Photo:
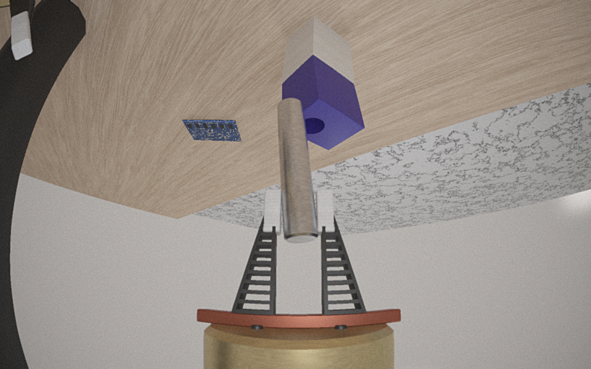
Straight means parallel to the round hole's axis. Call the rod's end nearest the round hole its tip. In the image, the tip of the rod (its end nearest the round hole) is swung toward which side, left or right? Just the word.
left
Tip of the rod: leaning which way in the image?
Left
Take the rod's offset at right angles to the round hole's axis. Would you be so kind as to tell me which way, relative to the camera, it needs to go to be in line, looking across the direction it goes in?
Away from the camera
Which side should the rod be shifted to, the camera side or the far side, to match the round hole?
The far side, 27.2 mm.
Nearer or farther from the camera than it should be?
nearer
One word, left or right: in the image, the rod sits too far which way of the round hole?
left
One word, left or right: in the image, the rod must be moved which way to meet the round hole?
right
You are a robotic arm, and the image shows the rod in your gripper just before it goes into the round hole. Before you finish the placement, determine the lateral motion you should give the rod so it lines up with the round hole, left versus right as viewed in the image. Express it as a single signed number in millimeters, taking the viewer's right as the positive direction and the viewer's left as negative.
+13.7 mm
